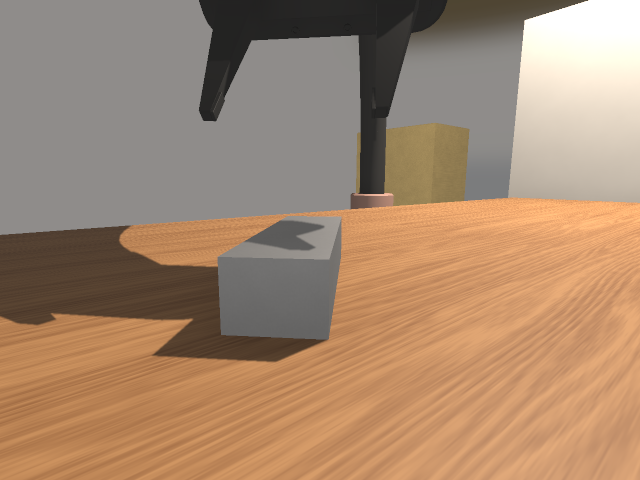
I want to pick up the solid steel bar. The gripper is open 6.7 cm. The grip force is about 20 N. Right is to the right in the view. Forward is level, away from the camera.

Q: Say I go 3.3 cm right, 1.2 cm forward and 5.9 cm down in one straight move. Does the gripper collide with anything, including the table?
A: Yes
